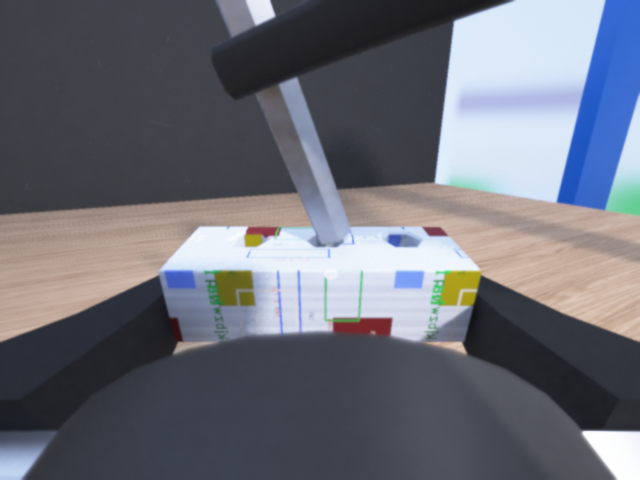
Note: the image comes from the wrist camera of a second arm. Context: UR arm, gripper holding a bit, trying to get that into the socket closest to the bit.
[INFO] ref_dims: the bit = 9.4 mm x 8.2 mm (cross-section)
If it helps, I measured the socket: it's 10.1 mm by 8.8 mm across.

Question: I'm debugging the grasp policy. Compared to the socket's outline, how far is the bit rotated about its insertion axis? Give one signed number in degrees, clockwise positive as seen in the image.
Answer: 15°

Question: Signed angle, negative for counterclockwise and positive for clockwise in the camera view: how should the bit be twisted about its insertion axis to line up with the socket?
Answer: -15°

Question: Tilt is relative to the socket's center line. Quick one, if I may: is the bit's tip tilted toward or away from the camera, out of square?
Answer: Away

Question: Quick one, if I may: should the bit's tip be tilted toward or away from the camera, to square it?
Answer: Toward

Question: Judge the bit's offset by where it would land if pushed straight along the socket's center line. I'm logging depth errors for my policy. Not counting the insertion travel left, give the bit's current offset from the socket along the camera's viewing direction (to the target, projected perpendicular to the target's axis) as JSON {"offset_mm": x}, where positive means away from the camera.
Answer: {"offset_mm": -2.2}

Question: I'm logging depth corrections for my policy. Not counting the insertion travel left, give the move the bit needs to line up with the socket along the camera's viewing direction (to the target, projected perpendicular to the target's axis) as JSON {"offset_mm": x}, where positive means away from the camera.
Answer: {"offset_mm": 2.2}

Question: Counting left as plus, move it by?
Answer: 2.2 mm

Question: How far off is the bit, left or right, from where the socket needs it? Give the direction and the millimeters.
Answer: 2.2 mm right

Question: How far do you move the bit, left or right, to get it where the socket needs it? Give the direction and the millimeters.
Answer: 2.2 mm left

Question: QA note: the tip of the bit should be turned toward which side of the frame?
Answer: Left
